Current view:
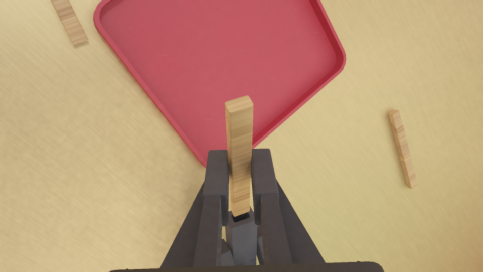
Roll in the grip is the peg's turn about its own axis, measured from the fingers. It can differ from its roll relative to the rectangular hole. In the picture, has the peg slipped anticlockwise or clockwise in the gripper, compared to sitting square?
anticlockwise
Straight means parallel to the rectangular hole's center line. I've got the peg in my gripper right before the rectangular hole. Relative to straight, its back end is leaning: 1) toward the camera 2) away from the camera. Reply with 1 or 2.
1
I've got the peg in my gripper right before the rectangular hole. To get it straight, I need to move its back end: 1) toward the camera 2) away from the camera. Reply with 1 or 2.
2
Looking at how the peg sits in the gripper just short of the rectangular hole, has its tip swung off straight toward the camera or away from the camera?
Its tip has swung 10° away from the camera.
